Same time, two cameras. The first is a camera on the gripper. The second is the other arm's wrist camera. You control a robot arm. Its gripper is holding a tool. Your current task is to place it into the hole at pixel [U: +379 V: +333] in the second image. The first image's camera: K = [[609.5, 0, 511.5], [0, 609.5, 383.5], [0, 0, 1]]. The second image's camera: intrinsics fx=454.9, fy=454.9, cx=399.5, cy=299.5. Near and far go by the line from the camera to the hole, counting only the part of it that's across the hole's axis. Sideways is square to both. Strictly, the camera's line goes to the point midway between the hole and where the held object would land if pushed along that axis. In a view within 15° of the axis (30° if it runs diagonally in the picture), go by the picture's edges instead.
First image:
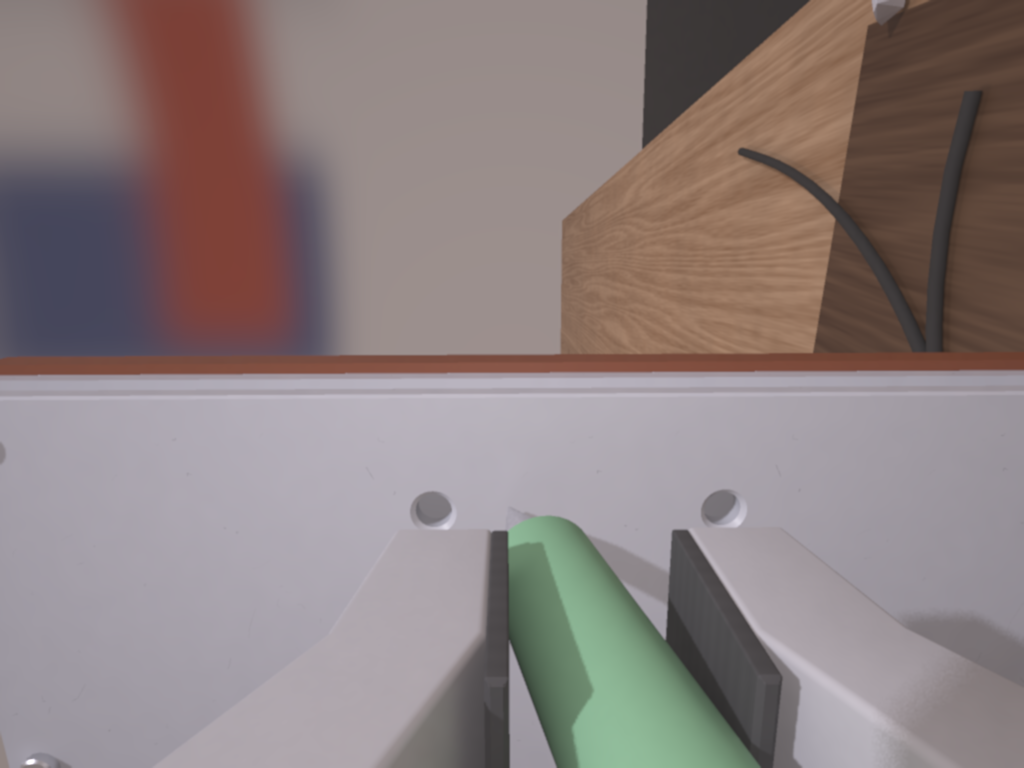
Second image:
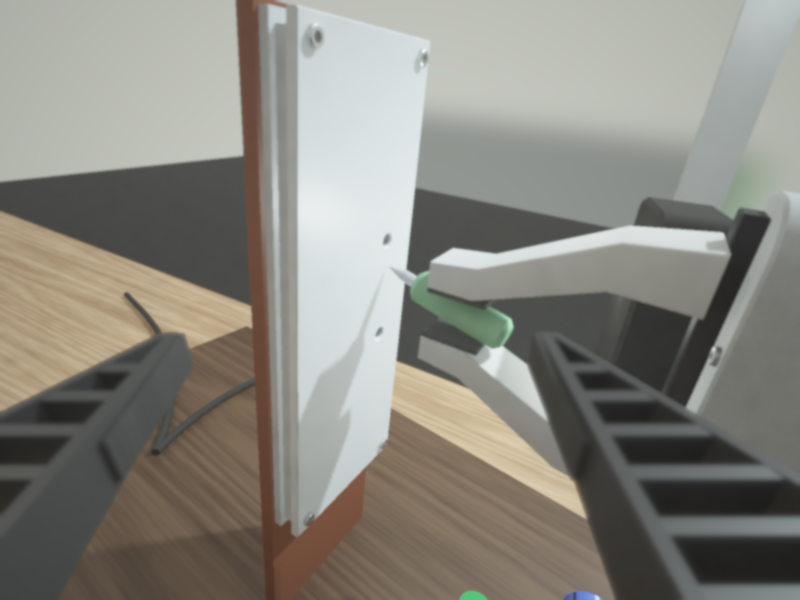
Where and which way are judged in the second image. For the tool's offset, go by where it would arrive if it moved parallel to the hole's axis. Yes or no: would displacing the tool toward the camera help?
No

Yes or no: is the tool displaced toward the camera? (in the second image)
Yes

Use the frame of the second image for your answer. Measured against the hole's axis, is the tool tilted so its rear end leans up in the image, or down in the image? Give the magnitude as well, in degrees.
12° down

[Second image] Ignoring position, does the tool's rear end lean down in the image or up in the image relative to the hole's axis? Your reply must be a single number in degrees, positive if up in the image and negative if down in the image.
-12

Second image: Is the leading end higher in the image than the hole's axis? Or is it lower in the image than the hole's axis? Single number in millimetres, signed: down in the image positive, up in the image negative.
-25.8

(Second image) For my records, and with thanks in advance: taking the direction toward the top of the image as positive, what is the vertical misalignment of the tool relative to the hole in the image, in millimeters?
+25.8 mm

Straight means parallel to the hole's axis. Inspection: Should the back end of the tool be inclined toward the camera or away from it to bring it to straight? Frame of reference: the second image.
The back end should be inclined 7° toward the camera.

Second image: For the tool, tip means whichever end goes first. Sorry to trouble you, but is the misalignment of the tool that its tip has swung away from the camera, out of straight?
No

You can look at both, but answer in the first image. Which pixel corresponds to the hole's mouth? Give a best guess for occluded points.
(723, 510)

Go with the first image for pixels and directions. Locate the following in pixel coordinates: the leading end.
(509, 508)

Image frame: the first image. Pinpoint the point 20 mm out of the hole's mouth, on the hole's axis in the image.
(790, 597)

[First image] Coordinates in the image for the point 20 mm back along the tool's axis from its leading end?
(556, 594)

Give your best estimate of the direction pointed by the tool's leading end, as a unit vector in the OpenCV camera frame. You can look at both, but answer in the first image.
[-0.24, -0.24, 0.94]

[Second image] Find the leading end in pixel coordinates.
(389, 266)

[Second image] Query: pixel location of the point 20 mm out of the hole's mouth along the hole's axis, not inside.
(422, 351)

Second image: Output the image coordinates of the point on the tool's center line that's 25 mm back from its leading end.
(444, 300)

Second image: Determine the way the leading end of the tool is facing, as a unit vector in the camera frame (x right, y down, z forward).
[-0.80, -0.50, 0.33]

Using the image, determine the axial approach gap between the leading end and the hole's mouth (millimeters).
1.3

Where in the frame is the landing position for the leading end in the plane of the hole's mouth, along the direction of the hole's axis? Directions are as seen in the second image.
(386, 265)

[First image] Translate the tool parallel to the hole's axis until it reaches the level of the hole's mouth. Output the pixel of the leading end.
(509, 504)

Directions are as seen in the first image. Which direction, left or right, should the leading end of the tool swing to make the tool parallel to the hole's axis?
right
